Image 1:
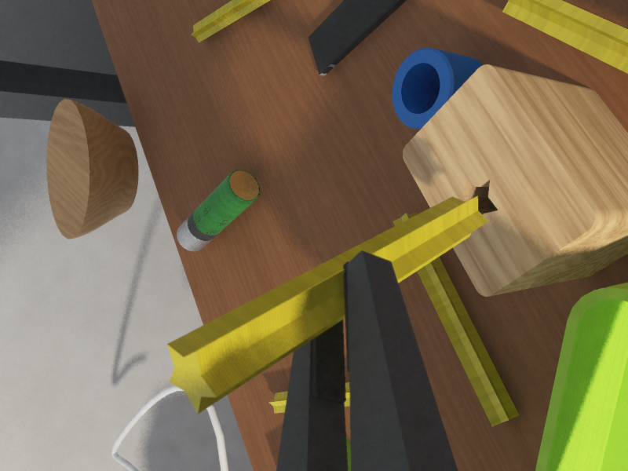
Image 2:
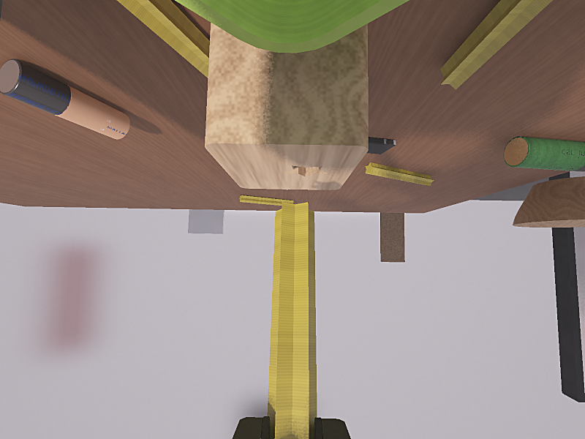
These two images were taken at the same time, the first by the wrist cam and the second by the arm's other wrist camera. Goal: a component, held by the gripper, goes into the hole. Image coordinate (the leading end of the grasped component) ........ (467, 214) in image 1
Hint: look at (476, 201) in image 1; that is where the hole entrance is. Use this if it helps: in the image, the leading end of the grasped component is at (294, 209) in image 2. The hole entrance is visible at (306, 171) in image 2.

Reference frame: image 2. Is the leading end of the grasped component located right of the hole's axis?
No

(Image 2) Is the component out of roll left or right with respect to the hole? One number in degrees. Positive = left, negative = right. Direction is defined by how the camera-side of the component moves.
0

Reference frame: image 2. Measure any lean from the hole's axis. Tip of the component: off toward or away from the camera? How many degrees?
Away, 17°

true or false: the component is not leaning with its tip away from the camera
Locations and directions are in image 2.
false

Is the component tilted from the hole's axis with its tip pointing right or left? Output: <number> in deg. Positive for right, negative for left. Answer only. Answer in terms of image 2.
-1

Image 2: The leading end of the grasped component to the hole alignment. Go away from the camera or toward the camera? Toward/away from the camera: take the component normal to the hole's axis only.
Away

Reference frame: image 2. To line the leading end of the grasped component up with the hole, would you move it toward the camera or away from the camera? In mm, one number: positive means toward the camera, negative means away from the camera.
-5.3
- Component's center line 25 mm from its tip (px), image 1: (407, 249)
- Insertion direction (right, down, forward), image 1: [0.77, -0.05, 0.63]
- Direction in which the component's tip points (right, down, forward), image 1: [0.64, -0.29, 0.72]
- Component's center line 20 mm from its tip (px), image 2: (293, 293)
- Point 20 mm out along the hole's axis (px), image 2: (305, 247)
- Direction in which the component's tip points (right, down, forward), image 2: [0.02, -0.93, 0.37]
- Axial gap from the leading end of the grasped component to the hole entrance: 10.8 mm
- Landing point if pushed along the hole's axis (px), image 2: (295, 165)
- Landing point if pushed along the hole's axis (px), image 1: (495, 213)
